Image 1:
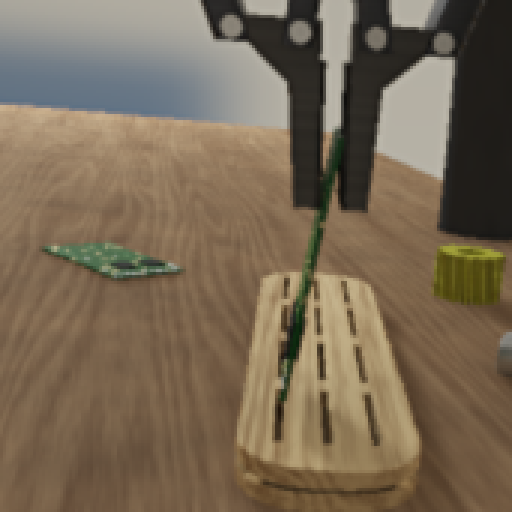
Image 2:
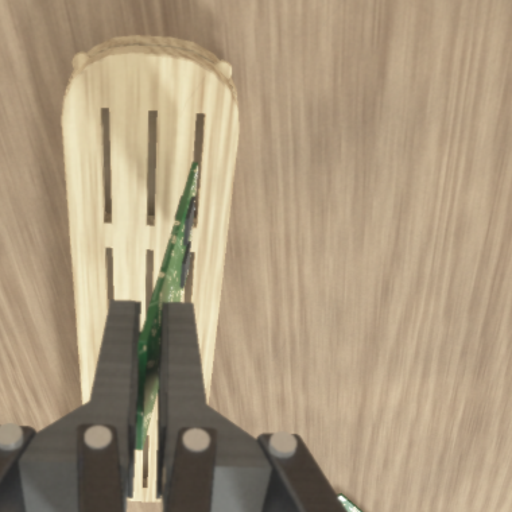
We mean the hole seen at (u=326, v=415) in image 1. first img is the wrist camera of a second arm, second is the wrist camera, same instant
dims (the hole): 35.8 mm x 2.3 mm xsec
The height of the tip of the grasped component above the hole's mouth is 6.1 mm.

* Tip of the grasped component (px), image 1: [284, 378]
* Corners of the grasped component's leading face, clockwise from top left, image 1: [283, 357], [289, 358], [286, 403], [279, 402]
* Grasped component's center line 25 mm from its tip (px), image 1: [304, 290]
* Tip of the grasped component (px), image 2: [190, 217]
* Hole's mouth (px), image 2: [151, 171]
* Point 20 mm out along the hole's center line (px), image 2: [147, 215]
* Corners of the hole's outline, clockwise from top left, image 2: [148, 110], [157, 111], [154, 225], [146, 225]
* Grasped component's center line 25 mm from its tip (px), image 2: [174, 275]
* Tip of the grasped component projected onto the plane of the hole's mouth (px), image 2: [191, 204]
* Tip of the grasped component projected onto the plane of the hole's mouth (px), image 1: [283, 399]

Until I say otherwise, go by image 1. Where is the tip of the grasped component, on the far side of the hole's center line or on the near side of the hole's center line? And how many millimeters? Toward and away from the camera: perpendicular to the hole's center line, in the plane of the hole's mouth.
9.6 mm to the far side

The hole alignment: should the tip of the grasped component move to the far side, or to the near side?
Near side

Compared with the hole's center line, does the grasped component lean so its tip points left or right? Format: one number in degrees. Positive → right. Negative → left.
-8

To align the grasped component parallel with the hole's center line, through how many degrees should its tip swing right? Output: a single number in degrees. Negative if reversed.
8

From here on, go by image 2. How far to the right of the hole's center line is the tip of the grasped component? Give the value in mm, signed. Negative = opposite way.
11.4
